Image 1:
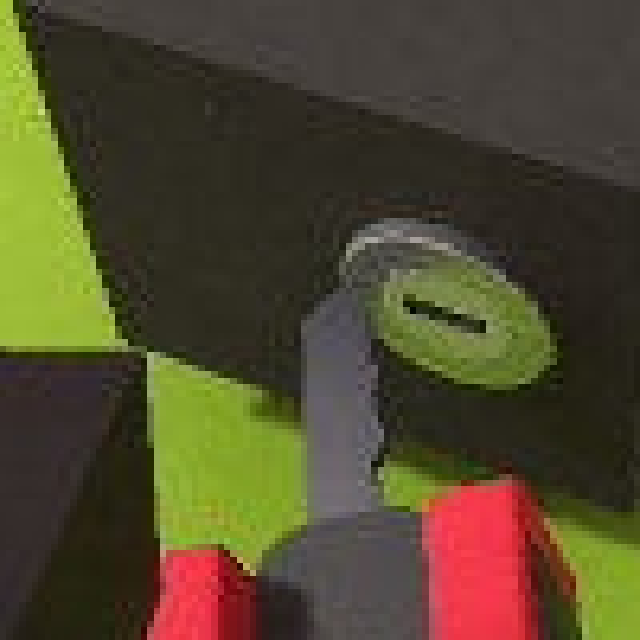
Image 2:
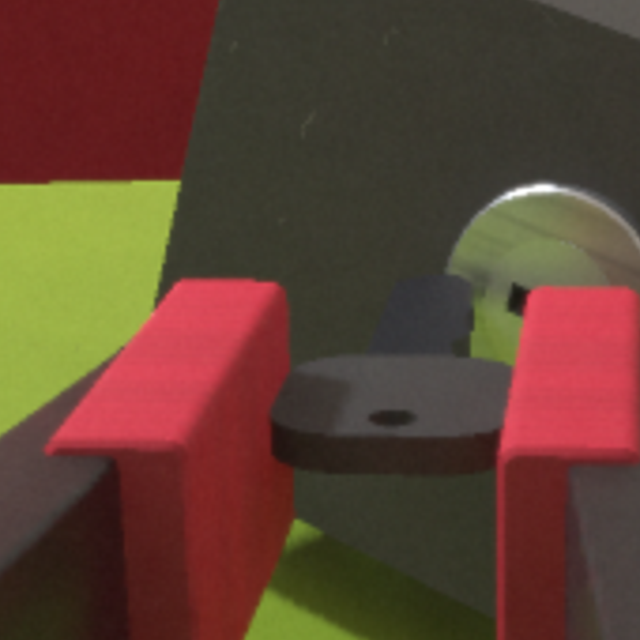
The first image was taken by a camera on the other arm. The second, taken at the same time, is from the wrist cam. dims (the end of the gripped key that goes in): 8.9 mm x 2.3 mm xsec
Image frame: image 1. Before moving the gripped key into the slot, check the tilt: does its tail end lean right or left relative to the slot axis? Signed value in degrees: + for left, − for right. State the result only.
-24.9

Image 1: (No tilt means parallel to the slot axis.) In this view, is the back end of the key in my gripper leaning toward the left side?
No

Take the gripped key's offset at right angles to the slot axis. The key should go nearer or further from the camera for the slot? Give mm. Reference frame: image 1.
Nearer, 5.2 mm.

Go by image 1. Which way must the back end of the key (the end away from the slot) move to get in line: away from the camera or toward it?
Away from the camera

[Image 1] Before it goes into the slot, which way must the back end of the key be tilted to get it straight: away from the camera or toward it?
The back end must be tilted 10.4° away from the camera.

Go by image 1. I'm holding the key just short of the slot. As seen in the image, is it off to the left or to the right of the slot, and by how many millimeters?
To the left, 10.5 mm

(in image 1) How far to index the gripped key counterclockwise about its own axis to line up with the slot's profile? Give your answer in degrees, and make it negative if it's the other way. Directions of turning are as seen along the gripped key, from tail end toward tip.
-14.9

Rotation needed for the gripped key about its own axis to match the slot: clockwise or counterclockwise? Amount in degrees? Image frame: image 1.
14.9 degrees clockwise

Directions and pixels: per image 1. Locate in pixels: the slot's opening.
x=445, y=316

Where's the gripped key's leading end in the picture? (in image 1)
x=343, y=297

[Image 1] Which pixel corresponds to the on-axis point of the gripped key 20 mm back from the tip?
x=349, y=454

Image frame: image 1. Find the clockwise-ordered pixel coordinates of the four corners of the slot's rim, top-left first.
x=402, y=294, x=486, y=321, x=487, y=337, x=404, y=310

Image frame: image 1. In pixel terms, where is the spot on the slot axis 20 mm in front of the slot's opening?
x=366, y=467

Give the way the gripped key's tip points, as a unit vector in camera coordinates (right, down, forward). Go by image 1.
[-0.08, -0.80, 0.60]

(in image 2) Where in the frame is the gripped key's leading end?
x=444, y=285

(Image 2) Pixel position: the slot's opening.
x=549, y=314

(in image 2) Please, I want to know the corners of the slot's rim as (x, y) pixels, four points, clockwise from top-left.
x=512, y=282, x=595, y=318, x=587, y=346, x=504, y=310

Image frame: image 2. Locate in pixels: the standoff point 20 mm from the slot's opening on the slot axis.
x=443, y=347

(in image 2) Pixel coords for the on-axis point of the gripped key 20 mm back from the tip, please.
x=423, y=345

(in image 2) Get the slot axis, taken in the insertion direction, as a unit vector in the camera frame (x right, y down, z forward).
[0.43, -0.17, 0.89]

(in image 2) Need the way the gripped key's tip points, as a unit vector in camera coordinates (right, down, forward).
[-0.01, -0.31, 0.95]

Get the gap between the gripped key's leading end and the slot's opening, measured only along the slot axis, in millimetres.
0.9

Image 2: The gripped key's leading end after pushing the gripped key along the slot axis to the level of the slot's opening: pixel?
x=448, y=284

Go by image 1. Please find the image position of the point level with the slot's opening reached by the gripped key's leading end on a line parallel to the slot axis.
x=347, y=291

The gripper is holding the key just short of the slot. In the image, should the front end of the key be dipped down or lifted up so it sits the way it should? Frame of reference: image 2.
down

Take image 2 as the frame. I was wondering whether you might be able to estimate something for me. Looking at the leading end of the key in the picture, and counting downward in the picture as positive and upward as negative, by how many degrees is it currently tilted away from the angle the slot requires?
-14.5°
